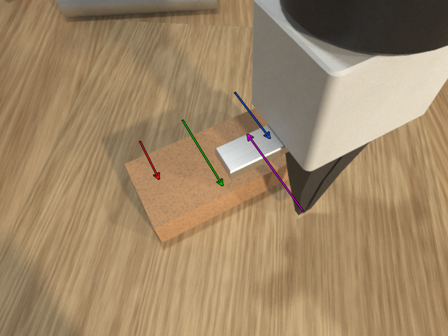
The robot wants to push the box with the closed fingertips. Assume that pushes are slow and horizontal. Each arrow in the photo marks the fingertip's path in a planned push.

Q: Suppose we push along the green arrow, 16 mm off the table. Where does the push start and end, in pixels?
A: From (182, 120) to (222, 185)

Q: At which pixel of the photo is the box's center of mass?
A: (212, 170)

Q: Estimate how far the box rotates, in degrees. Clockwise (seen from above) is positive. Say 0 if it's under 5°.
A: 0
